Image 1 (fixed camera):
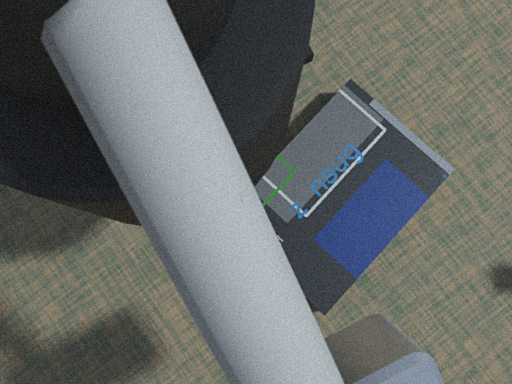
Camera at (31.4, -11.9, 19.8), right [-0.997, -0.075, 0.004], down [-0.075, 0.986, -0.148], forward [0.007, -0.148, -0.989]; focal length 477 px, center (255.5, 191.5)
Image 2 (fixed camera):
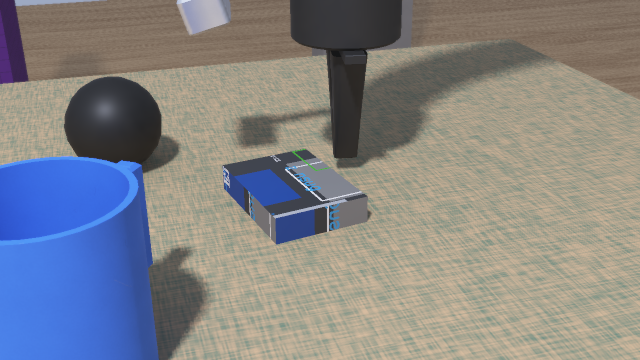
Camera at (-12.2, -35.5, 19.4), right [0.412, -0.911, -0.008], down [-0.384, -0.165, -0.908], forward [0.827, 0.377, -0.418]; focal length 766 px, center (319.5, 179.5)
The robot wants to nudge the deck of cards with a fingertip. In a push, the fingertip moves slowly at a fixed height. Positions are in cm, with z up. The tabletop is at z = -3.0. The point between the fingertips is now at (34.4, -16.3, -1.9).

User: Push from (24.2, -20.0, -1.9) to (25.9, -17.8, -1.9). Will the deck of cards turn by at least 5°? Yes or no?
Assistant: No
